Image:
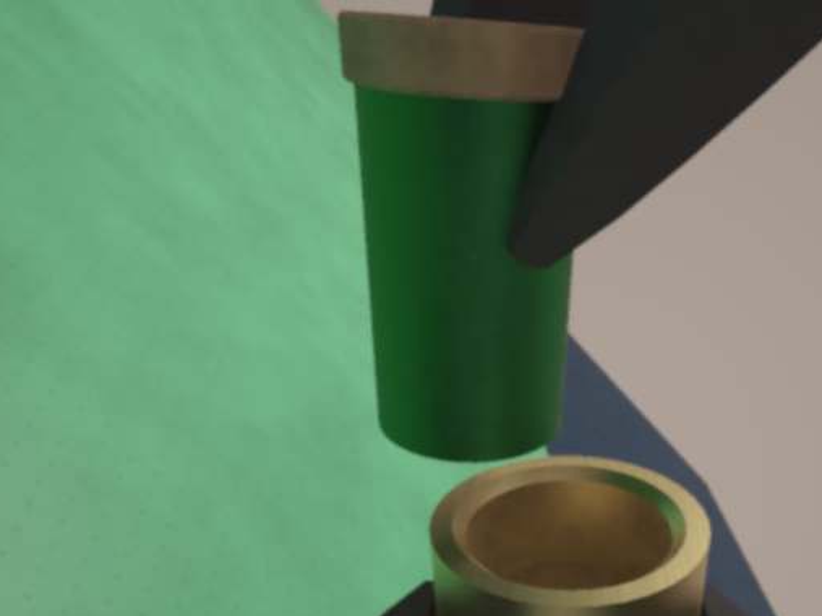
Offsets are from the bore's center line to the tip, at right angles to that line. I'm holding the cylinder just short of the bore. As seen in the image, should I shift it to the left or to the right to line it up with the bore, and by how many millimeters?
To the right, 15.5 mm
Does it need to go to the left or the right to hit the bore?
right
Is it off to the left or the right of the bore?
left
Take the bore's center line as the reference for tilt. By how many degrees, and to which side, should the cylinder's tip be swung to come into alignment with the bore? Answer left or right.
3 degrees, right
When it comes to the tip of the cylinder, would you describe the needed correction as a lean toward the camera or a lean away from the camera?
Toward
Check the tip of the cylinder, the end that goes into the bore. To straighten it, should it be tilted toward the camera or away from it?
Toward the camera
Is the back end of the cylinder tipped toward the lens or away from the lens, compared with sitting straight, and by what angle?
Toward the lens, 3°
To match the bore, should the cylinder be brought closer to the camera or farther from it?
Closer
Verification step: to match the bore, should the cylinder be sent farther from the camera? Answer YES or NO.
NO
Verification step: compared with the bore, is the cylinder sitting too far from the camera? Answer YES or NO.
YES
